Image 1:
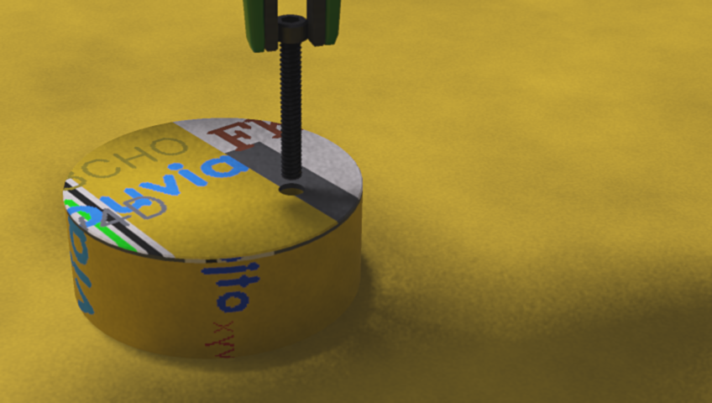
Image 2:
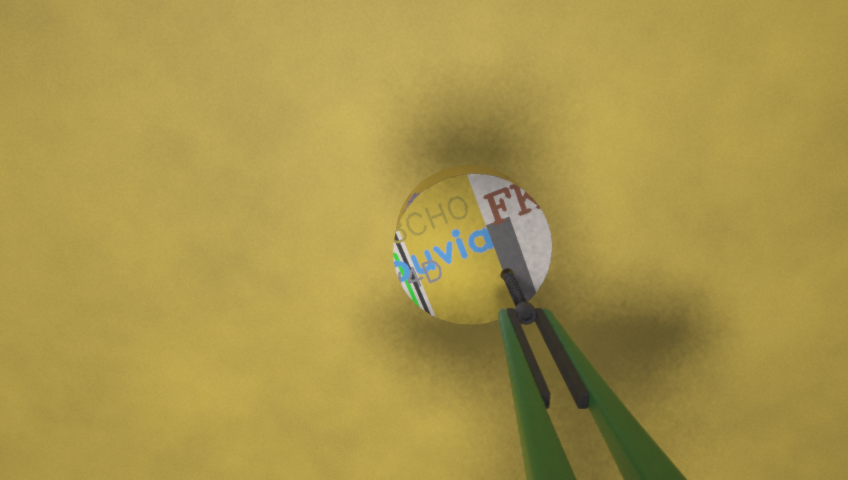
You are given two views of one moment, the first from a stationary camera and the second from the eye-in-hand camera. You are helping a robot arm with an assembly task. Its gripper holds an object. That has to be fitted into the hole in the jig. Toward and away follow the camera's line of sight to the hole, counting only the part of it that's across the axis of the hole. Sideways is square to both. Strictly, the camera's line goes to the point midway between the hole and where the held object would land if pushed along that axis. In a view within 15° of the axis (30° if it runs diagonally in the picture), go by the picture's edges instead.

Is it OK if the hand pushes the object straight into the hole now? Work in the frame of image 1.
Yes. It's lined up and straight, so guide it straight in.
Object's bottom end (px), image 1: (291, 175)
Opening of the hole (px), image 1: (291, 189)
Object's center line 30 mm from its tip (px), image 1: (290, 22)
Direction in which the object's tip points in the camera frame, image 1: [-0.02, 0.87, 0.48]
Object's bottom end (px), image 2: (508, 277)
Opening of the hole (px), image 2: (507, 274)
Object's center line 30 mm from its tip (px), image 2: (526, 315)
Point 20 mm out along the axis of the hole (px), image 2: (518, 297)
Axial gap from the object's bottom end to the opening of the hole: 2.8 mm
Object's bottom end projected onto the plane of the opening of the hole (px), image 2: (507, 274)
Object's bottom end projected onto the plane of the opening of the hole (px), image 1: (291, 189)
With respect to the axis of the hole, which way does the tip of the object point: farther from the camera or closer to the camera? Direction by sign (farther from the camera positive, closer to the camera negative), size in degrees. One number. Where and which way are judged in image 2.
0.0
